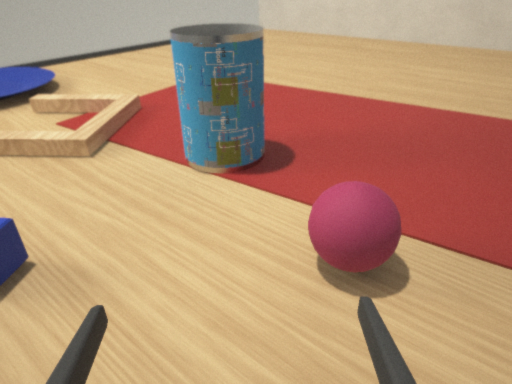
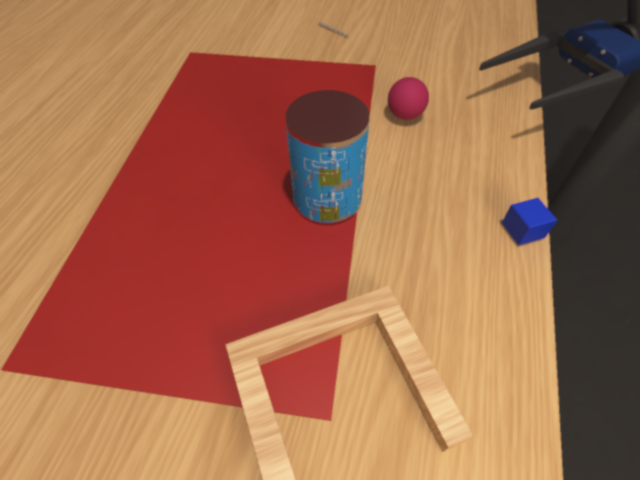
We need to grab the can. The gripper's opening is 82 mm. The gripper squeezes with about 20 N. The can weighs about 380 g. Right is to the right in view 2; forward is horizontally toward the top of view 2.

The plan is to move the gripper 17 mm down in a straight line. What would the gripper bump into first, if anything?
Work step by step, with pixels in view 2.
Path of the gripper's tip: (504, 85) to (499, 98)
Height above the table: 54 mm to 37 mm
Nothing is in the way.
Answer: Nothing
